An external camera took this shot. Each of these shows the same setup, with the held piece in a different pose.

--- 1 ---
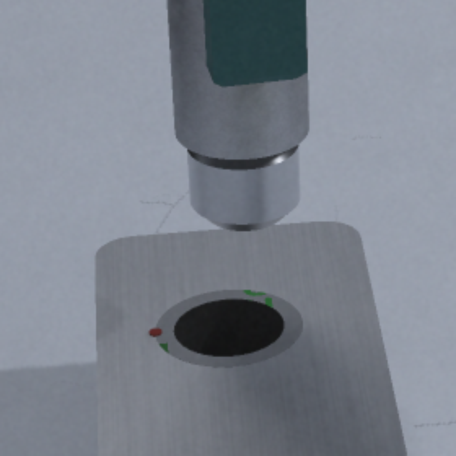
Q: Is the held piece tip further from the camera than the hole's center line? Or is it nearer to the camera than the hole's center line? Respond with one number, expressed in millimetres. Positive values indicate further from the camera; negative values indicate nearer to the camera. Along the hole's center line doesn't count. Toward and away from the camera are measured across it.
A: 3
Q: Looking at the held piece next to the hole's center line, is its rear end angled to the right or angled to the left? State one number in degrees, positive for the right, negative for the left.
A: 1
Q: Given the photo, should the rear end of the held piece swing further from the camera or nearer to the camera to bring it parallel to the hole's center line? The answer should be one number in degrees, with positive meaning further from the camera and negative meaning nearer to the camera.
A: 0

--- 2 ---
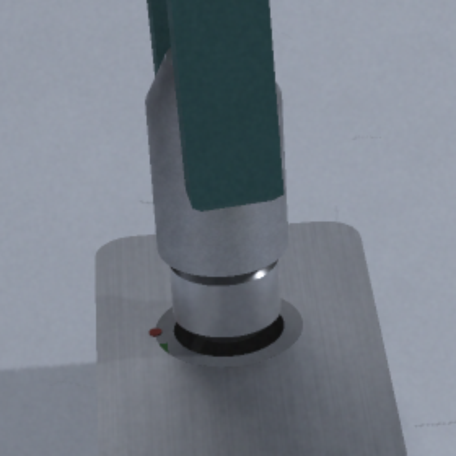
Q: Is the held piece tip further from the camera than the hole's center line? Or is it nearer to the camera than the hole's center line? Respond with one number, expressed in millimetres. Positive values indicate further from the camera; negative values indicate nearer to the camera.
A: 0
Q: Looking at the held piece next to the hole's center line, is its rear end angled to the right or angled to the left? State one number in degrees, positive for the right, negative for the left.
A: 0
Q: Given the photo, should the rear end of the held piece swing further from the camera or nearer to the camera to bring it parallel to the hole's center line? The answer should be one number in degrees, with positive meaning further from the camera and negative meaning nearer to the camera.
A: 0

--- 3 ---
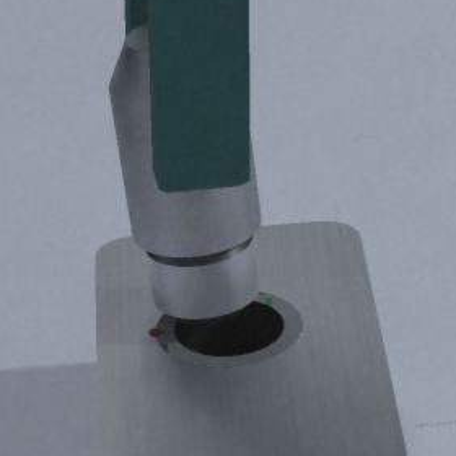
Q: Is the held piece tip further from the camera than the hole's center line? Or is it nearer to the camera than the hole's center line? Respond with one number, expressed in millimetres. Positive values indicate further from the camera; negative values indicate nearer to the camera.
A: 4
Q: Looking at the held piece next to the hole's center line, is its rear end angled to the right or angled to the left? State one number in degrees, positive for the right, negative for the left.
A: -3
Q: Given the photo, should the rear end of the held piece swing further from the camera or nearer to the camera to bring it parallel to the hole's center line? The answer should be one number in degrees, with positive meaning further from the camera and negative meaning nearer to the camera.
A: -2

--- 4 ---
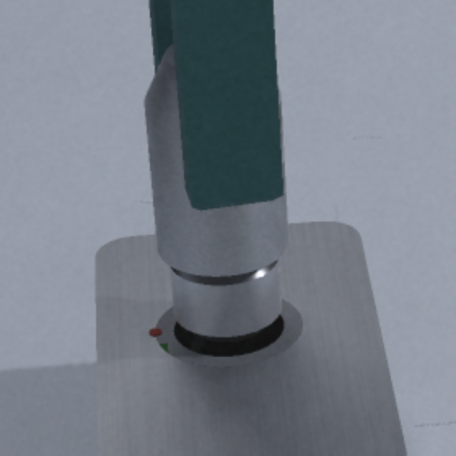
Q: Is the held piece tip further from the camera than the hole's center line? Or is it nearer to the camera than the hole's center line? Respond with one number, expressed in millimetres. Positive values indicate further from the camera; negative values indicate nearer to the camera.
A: 0
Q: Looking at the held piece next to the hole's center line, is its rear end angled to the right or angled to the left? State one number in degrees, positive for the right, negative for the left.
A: 0
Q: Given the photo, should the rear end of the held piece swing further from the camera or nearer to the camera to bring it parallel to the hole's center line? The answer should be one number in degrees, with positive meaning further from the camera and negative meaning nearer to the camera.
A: 0

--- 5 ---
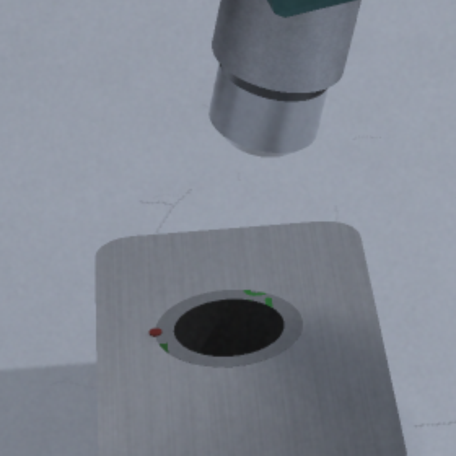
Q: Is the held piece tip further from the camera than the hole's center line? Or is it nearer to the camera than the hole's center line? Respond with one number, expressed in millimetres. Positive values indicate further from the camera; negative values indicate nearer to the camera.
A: 9
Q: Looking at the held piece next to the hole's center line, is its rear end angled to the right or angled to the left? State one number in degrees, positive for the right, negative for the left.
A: 14
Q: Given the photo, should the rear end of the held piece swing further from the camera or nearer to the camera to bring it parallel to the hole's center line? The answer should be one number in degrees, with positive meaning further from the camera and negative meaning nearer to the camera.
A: 6

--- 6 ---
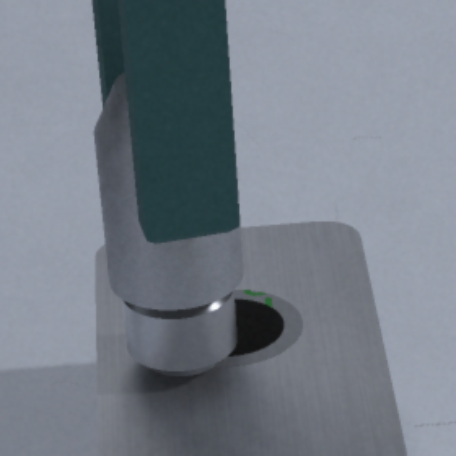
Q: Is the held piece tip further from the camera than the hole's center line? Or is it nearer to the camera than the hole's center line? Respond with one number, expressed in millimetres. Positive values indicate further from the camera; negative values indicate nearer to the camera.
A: -9
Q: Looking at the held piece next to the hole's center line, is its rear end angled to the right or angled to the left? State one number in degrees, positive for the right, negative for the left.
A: 0
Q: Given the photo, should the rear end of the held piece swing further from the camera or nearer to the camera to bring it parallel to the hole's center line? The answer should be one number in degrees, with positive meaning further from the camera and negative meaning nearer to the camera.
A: 0

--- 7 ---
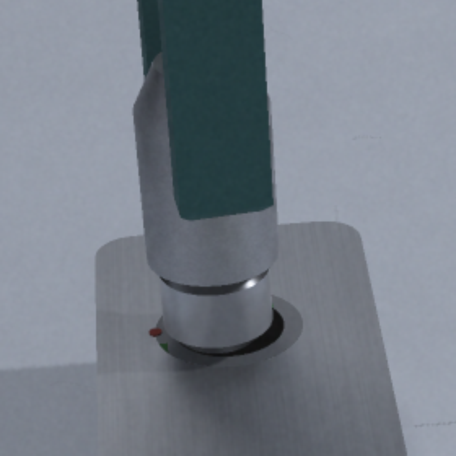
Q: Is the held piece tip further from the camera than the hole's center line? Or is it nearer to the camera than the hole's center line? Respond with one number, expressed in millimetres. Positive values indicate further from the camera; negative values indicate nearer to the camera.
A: -4
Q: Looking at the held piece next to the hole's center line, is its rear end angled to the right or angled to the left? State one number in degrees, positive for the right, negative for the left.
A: 0
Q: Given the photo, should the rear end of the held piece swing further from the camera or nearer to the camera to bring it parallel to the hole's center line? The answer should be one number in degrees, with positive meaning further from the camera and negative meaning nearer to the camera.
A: -1

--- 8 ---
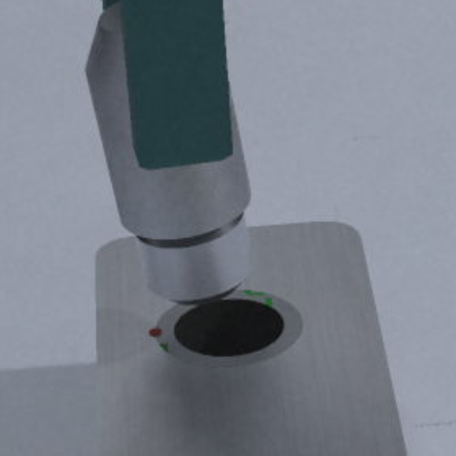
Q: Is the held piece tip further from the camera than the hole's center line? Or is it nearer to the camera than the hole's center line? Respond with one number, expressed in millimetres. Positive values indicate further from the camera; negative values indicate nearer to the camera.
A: -2
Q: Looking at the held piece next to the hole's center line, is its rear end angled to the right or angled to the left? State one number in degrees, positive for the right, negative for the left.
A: -7
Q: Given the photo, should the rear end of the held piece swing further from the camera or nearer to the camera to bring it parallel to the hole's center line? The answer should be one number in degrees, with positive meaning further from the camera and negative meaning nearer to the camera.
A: 0
